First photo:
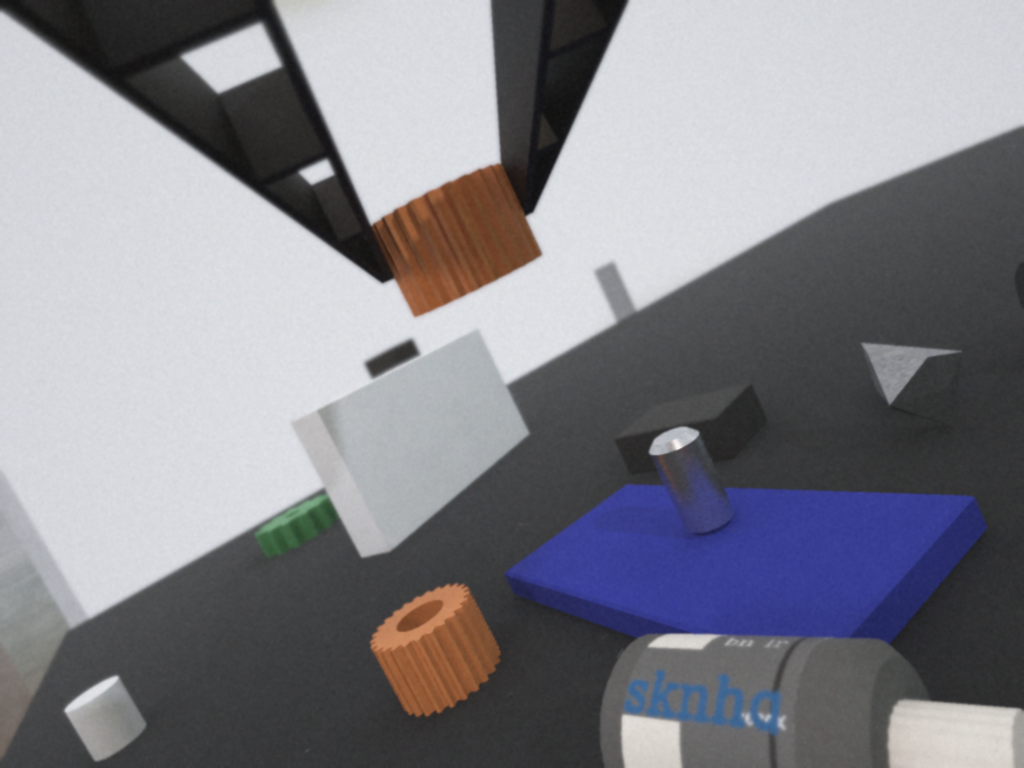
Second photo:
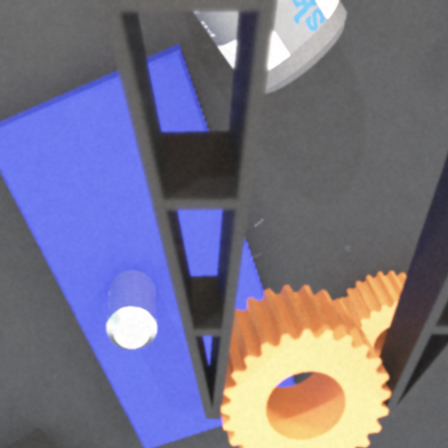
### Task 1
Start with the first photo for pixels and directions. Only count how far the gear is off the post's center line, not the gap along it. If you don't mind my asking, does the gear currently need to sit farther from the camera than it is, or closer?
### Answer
farther
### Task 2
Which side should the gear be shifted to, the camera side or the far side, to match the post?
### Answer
The far side, 32.1 mm.
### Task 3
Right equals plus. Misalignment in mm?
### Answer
-25.1 mm
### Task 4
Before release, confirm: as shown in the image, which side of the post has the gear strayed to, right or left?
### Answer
Left
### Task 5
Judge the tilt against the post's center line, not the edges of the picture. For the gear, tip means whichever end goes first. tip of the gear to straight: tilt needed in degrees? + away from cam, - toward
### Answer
-5°
